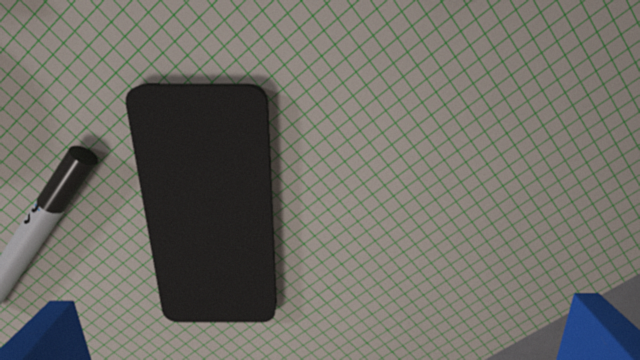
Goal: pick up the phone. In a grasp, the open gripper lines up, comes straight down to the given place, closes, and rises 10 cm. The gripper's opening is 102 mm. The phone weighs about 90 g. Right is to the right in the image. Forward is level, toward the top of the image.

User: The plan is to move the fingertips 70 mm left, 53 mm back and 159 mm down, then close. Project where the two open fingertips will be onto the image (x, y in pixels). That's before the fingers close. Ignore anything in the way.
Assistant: [125, 216] and [290, 213]

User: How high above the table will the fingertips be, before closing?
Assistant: 4 mm

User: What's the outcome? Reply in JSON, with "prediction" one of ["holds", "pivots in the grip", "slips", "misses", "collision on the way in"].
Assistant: {"prediction": "holds"}

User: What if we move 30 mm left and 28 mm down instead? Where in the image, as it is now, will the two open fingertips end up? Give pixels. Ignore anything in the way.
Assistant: [29, 266] and [398, 261]

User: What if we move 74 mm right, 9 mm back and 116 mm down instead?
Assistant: [368, 176] and [580, 173]

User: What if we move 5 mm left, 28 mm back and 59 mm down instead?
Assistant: [172, 283] and [446, 279]

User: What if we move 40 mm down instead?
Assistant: [154, 244] and [491, 239]

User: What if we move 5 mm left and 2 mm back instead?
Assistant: [64, 346] and [537, 340]

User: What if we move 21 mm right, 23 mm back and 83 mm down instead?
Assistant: [249, 236] and [492, 232]

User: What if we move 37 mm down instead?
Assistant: [150, 249] and [494, 243]

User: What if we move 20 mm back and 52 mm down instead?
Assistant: [176, 276] and [468, 271]
